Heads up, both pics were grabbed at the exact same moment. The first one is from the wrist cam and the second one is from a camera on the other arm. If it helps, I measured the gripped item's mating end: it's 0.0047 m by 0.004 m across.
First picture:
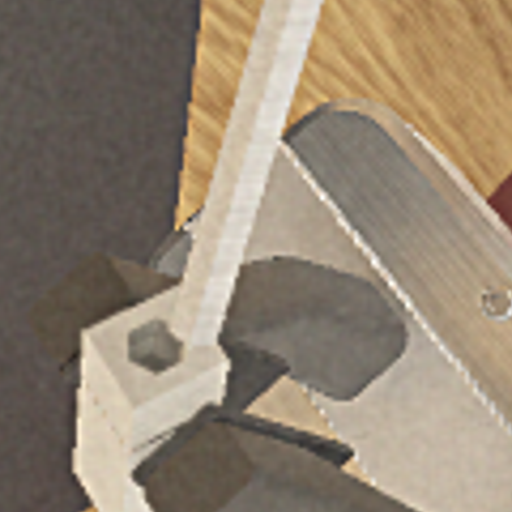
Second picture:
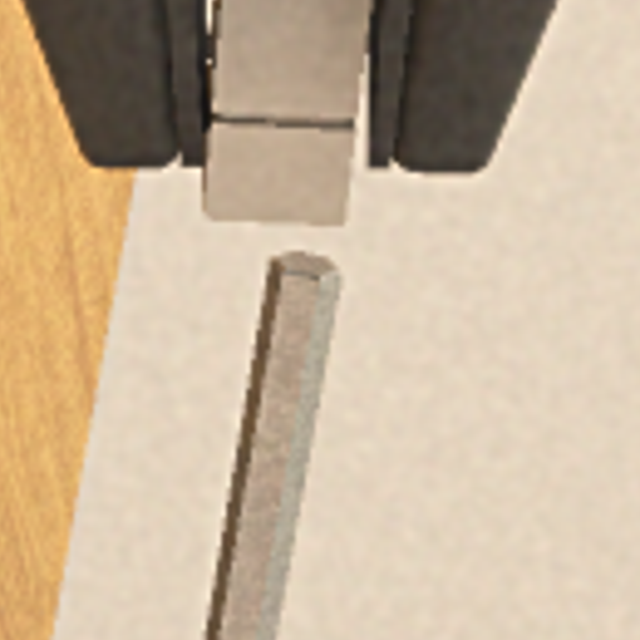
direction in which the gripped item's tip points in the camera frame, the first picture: [-0.25, 0.83, 0.50]
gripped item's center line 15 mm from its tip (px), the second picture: [268, 481]
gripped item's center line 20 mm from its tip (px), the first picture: [248, 149]
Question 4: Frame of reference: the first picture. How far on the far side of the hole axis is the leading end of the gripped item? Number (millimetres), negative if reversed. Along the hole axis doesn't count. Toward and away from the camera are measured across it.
-0.9
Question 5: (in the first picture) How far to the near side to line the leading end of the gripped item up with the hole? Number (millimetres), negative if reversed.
-0.9
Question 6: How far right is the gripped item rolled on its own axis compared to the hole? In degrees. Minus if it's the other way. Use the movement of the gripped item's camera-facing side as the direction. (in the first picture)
-17
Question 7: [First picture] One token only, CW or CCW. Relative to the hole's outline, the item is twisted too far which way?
CW
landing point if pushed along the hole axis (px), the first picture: [189, 359]
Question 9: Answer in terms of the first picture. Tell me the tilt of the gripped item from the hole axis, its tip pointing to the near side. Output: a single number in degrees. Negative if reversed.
11
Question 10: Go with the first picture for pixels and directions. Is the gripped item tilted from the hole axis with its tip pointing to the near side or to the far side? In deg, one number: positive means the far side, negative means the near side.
-11
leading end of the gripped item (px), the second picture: [307, 262]
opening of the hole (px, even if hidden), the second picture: [271, 183]
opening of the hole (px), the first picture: [156, 345]
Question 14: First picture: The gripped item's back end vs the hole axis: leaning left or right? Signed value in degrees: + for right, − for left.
7
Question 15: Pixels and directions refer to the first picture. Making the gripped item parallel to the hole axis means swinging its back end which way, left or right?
left
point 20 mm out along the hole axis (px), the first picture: [173, 203]
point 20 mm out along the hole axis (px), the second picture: [245, 443]
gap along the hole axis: 4.5 mm
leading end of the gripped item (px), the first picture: [194, 329]
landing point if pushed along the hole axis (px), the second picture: [313, 200]
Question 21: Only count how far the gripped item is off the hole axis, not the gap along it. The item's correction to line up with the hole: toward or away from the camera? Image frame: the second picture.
Away
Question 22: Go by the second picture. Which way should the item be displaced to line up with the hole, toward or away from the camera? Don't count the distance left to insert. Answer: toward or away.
away
